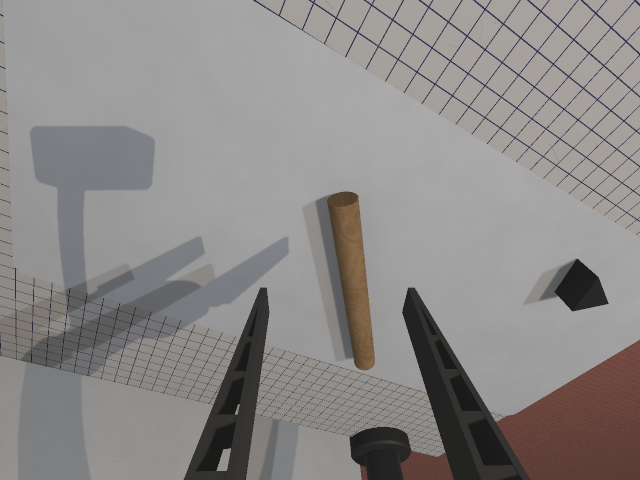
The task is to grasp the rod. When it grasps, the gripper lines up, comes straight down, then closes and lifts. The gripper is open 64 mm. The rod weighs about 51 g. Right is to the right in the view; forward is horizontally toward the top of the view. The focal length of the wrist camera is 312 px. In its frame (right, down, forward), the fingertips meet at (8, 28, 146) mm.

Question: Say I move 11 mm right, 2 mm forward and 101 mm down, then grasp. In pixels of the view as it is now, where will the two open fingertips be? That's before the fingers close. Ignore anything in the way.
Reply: (298, 197) and (386, 198)

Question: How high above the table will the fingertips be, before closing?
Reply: 13 mm

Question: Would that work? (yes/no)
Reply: yes

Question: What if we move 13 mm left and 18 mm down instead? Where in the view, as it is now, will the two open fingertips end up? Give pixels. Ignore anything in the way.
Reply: (247, 275) and (372, 275)

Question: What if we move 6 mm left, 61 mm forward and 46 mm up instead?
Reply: (194, 256) and (469, 257)

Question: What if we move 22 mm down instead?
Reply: (273, 269) and (394, 269)

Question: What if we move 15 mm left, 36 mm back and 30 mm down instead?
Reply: (255, 307) and (359, 306)

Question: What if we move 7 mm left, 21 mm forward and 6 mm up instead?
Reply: (245, 274) and (400, 274)

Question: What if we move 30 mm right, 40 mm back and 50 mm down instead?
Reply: (327, 288) and (421, 288)

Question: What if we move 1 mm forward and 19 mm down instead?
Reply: (272, 272) and (396, 272)

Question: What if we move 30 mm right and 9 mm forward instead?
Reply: (332, 285) and (472, 285)
